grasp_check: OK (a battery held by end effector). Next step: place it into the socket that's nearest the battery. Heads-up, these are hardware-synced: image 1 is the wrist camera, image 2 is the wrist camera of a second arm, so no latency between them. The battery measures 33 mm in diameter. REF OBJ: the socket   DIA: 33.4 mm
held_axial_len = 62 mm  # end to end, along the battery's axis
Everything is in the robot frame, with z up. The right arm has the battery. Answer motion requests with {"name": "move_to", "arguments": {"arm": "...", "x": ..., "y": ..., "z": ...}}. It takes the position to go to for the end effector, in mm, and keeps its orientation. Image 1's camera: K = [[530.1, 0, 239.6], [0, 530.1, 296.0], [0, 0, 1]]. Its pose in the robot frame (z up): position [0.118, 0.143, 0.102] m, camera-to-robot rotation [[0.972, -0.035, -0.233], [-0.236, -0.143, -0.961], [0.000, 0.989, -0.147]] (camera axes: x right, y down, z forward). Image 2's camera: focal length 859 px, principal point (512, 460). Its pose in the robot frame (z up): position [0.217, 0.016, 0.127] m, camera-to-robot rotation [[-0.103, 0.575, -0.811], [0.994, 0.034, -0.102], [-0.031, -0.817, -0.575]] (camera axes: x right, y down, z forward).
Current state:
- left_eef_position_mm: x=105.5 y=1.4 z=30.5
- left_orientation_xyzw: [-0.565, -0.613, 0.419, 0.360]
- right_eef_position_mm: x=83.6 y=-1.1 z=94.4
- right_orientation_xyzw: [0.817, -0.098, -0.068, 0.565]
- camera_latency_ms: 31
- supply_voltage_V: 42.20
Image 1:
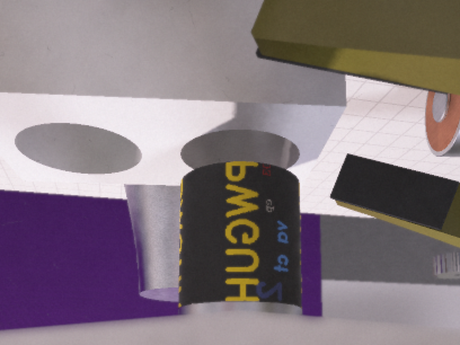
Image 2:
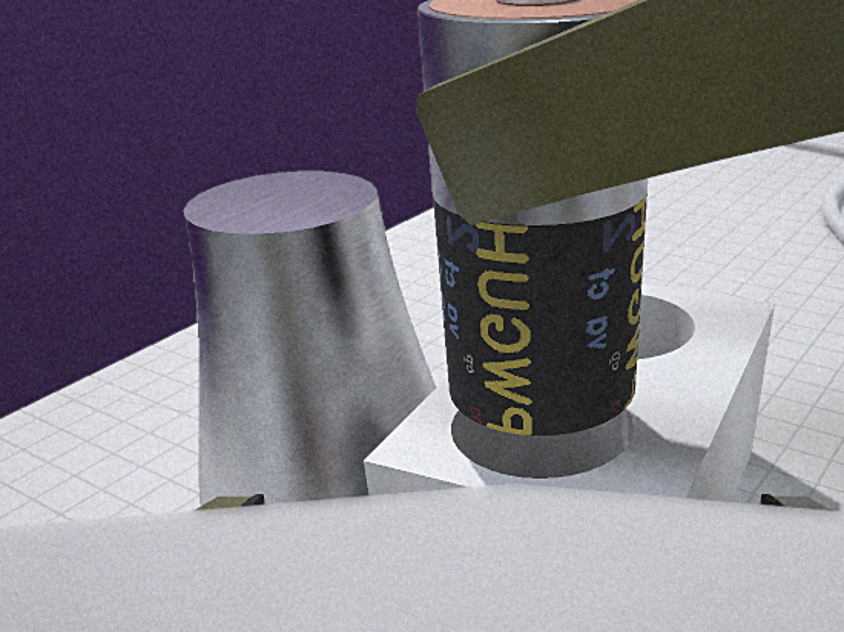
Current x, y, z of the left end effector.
x=105.5 y=1.4 z=30.5
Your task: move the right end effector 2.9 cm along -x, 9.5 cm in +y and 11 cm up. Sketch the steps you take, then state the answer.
Now at x=83.6 y=-1.1 z=94.4
Move by x=-29.0 y=95.0 z=110.0
x: 83.6 - 29.0 = 54.6
y: -1.1 + 95.0 = 93.9
z: 94.4 + 110.0 = 204.4
Answer: {"name": "move_to", "arguments": {"arm": "right", "x": 54.6, "y": 93.9, "z": 204.4}}
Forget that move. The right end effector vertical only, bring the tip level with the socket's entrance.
{"name": "move_to", "arguments": {"arm": "right", "x": 83.6, "y": -1.1, "z": 86.3}}
